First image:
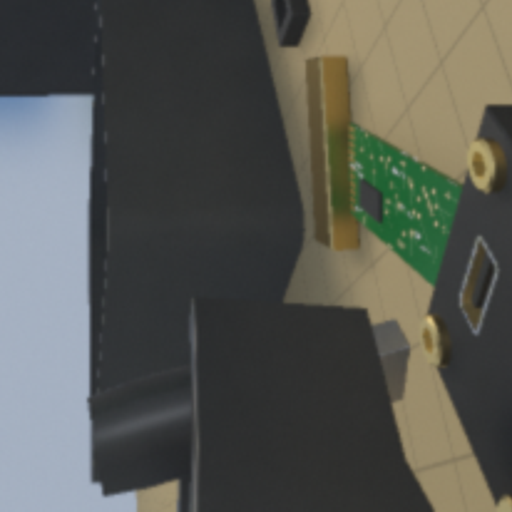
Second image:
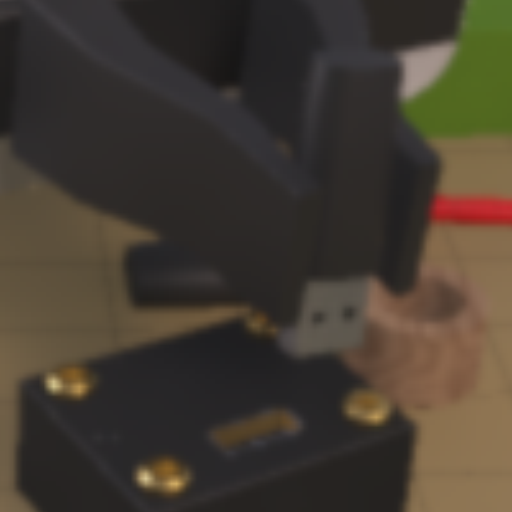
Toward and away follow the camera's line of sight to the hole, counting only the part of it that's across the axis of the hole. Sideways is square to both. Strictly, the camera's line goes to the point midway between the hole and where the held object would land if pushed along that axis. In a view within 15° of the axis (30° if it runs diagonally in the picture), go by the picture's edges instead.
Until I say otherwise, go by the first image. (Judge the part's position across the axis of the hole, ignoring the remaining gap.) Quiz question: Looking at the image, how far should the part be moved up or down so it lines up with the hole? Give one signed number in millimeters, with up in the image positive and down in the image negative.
+8.4 mm
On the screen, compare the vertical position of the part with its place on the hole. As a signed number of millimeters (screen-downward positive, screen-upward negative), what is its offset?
+8.4 mm
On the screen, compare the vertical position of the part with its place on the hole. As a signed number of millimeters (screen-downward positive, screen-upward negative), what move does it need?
-8.4 mm
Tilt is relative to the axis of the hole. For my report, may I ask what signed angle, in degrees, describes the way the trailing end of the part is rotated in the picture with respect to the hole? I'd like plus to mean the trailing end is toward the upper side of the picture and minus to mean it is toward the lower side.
-10°
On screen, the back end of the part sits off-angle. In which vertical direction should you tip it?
Up
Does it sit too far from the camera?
Yes.
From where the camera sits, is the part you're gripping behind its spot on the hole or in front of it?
Behind
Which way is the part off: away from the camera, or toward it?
away
